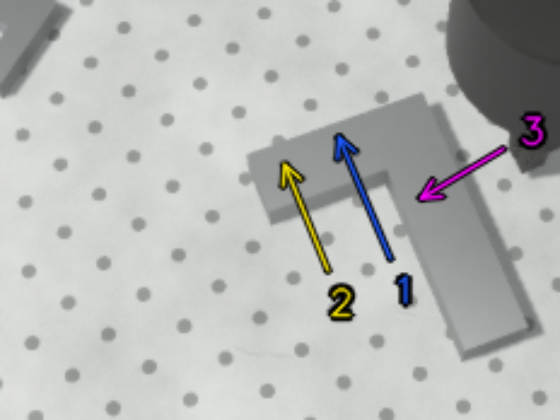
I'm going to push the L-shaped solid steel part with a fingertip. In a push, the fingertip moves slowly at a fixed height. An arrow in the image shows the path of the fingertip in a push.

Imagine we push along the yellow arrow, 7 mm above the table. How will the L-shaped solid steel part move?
It slides, and turns clockwise by about 20° (seen from above).
